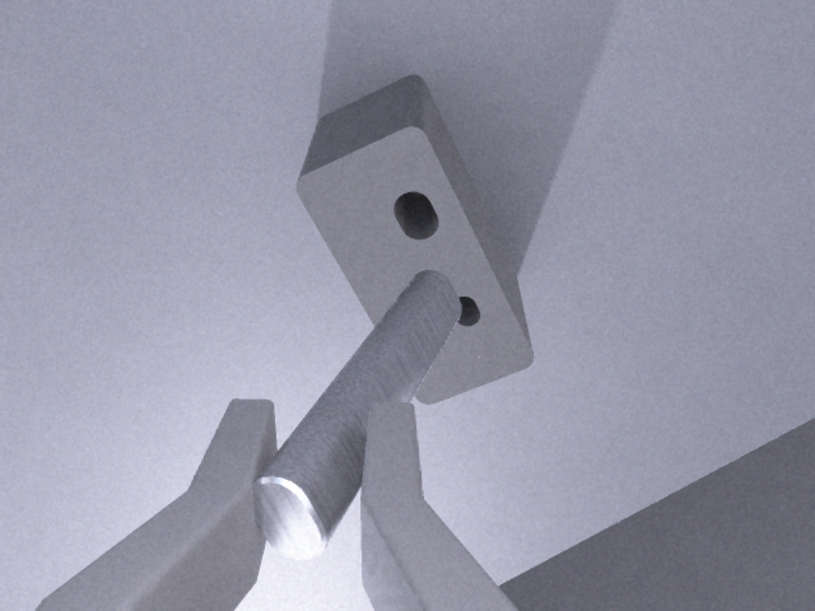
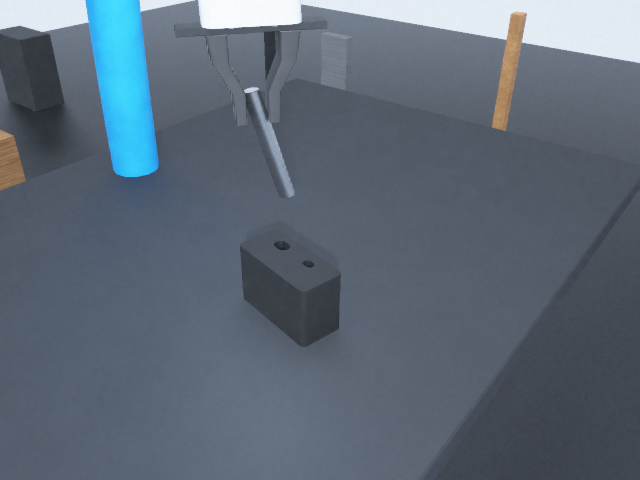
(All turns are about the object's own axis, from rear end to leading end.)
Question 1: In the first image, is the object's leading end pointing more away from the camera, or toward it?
away
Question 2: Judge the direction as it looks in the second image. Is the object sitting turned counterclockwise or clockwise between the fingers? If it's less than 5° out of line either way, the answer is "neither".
counterclockwise
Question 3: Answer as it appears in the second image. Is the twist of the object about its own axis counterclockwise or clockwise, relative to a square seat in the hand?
counterclockwise
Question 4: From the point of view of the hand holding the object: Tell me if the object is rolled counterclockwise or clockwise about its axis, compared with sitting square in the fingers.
counterclockwise
